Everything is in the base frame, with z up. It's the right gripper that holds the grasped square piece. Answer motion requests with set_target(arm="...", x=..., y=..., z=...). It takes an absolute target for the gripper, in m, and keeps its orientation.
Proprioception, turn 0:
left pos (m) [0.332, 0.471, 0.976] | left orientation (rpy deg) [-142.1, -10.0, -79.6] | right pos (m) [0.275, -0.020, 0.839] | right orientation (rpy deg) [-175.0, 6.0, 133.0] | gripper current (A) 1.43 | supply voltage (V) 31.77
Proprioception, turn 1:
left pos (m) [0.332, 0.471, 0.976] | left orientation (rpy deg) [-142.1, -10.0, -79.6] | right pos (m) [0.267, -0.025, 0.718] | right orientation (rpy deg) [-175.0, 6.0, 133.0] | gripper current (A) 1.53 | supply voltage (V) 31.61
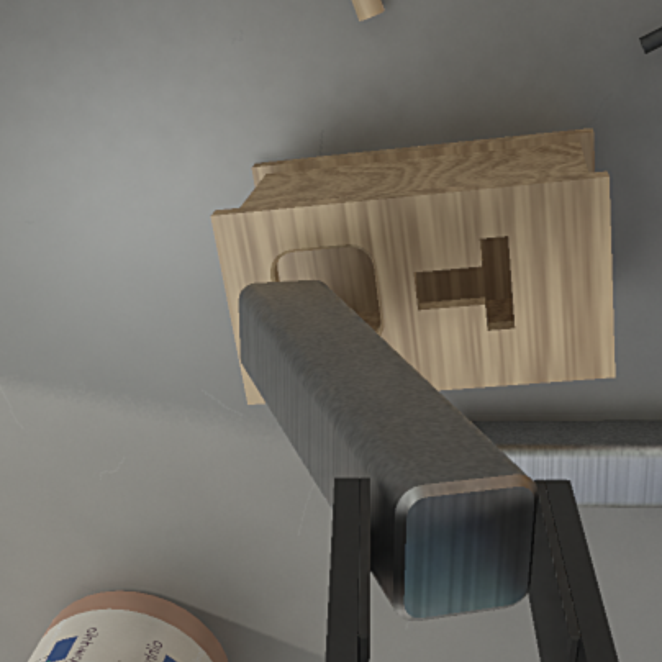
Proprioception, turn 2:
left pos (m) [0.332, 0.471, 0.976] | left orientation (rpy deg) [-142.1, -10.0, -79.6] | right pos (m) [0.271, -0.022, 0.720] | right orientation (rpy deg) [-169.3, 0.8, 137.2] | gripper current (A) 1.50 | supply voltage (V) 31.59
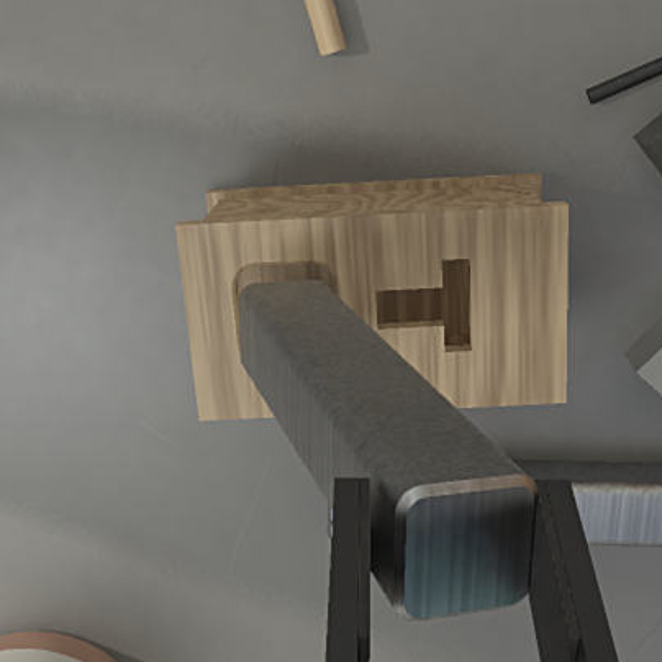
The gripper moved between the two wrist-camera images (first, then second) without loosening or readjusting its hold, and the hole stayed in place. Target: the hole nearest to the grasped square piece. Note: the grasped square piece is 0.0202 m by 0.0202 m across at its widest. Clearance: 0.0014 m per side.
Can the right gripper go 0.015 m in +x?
set_target(arm="right", x=0.286, y=-0.022, z=0.720)

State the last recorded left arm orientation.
[-142.1, -10.0, -79.6]
